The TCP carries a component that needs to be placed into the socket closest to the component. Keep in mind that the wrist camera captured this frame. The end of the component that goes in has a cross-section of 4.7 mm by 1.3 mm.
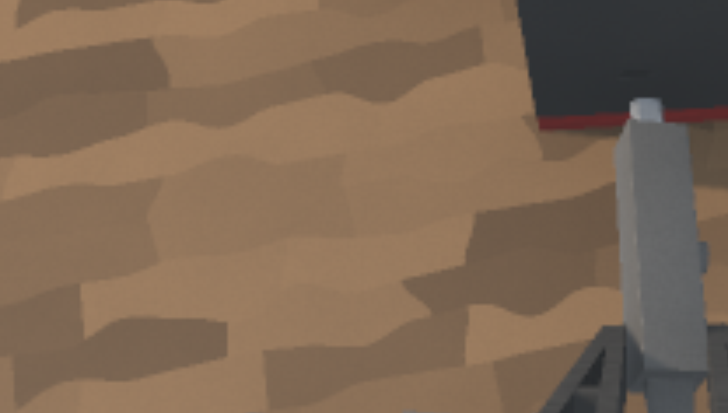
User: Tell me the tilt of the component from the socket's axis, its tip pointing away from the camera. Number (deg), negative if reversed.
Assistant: -1

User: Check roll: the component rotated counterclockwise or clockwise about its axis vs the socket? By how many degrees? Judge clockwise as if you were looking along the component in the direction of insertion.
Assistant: Hard to tell from this view: probably between 46° clockwise and 6° clockwise. I'd look again from closer, or from another side.

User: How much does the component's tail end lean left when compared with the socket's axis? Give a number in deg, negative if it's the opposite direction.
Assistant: 0

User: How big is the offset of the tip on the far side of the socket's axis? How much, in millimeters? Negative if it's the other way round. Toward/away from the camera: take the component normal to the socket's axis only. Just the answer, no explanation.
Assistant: +3

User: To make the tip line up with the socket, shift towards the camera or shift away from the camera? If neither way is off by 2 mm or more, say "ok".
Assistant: towards

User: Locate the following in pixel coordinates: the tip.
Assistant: (647, 101)

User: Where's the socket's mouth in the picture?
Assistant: (636, 73)

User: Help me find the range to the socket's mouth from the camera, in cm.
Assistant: 18.4 cm

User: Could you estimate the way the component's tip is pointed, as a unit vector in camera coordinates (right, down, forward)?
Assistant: [-0.07, -0.92, 0.39]

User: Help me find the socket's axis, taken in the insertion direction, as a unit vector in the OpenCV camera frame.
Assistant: [-0.07, -0.91, 0.40]

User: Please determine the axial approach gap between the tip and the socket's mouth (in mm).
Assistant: 2

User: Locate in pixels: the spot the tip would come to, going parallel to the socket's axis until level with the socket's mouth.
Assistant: (646, 88)

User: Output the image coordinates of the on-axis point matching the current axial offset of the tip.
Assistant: (637, 87)
